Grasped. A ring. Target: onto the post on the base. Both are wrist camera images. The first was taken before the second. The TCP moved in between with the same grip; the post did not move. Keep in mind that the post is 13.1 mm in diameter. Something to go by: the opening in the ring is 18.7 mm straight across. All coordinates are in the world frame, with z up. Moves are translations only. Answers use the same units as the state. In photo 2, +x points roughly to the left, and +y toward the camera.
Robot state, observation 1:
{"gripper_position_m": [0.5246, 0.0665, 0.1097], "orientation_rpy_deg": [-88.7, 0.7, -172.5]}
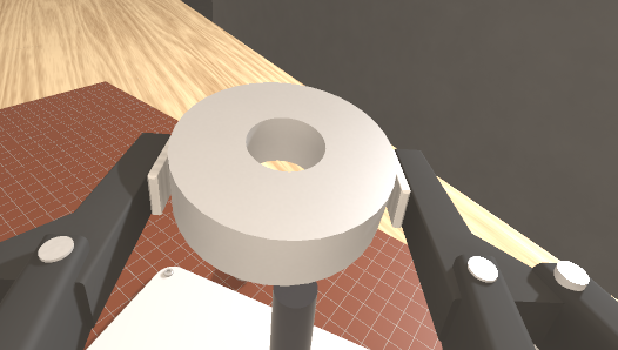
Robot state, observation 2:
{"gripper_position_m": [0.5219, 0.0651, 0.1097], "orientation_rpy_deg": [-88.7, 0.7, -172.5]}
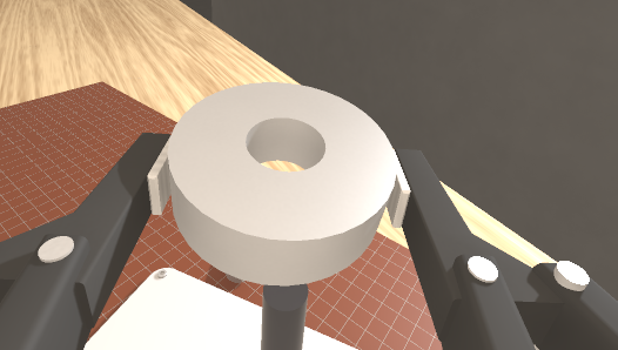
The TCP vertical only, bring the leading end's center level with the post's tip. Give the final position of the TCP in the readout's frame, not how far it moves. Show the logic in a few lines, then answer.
Now at [0.5219, 0.0651, 0.1097]
Move by [0.0000, 0.0000, -0.0349]
x: 0.5219 + 0.0000 = 0.5219
y: 0.0651 + 0.0000 = 0.0651
z: 0.1097 - 0.0349 = 0.0748
Final answer: [0.5219, 0.0651, 0.0748]

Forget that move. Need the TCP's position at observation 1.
[0.5246, 0.0665, 0.1097]
